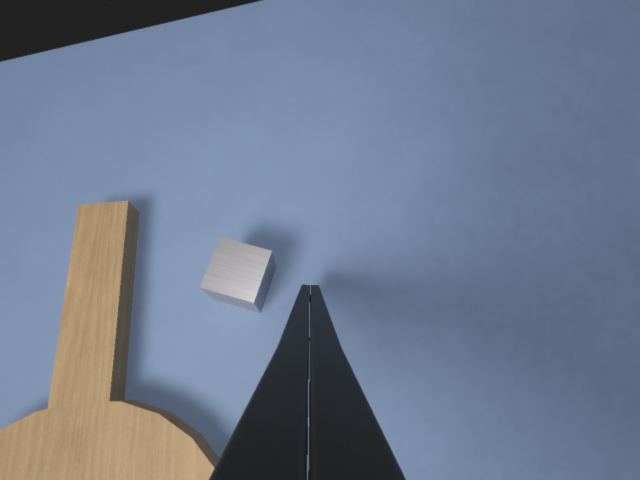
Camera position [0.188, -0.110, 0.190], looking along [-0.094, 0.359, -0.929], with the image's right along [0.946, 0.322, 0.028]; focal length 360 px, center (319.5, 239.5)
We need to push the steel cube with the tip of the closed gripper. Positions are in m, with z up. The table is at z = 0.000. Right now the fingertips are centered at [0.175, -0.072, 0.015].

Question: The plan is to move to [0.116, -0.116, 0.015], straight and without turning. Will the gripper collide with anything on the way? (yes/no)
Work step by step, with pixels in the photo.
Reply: Path of the gripper's tip: [310, 295] to [158, 344]
Height above the table: 0.015 m to 0.015 m
After 0.022 m, a finger hits the steel cube at [257, 299].
Answer: yes

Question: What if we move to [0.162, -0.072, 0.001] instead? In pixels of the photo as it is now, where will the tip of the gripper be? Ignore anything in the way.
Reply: [287, 293]
